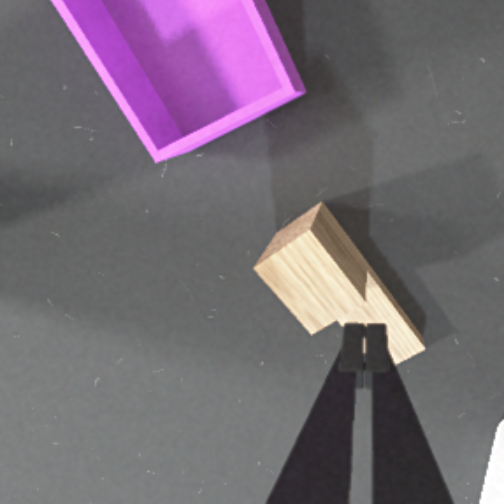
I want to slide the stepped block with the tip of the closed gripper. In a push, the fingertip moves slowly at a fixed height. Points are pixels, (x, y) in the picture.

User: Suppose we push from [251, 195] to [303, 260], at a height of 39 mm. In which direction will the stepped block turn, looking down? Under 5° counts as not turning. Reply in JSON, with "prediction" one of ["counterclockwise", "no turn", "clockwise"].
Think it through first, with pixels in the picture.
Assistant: In the picture, it goes mostly down.
The center of mass is at [334, 281]. Projected to the push's height, it's at [331, 295].
The push's line passes through the center of mass.
Pushing down, through the center of mass, slides it with almost no turn.
Answer: {"prediction": "no turn"}
